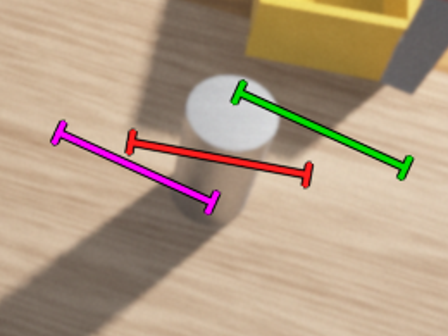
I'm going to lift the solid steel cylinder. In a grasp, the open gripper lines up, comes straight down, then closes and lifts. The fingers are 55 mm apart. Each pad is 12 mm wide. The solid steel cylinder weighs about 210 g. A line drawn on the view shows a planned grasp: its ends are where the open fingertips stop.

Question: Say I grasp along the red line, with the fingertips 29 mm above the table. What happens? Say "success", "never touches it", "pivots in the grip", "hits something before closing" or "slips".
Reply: success
